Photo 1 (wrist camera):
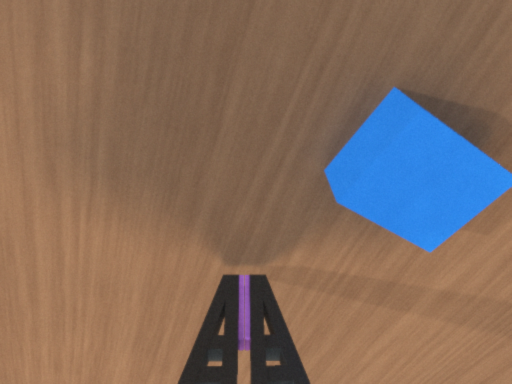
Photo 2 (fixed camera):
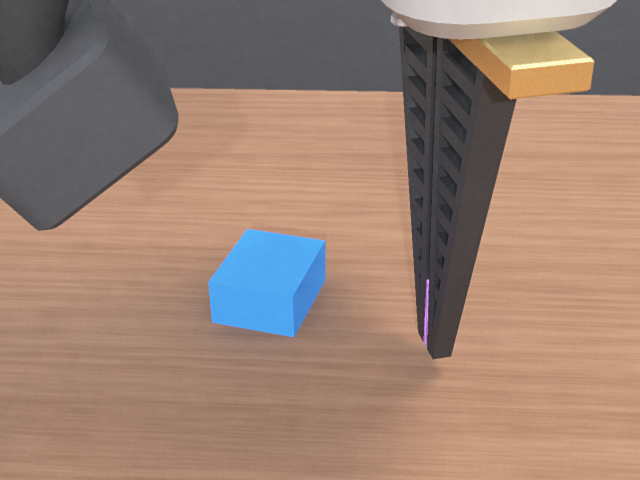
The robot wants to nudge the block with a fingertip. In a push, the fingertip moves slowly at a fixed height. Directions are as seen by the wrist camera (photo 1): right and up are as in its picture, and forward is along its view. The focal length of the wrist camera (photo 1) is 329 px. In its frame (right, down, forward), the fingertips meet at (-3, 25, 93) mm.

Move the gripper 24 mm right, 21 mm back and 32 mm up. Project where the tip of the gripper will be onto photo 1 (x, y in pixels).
(350, 161)

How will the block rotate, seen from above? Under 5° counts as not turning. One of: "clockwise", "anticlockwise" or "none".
clockwise
